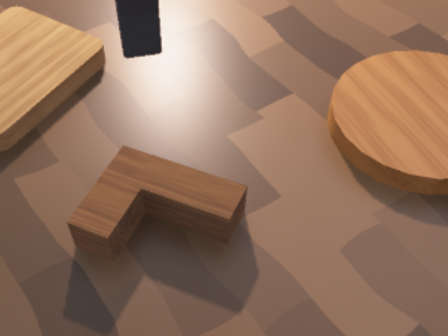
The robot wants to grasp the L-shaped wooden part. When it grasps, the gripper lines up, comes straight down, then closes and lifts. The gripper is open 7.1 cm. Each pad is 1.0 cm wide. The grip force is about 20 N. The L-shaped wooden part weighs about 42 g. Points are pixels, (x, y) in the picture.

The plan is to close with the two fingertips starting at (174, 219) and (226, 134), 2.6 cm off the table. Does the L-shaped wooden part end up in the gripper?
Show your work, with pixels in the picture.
Way in: clear.
Between the pads: nothing. They close 0.3 cm short of it.
Answer: No.
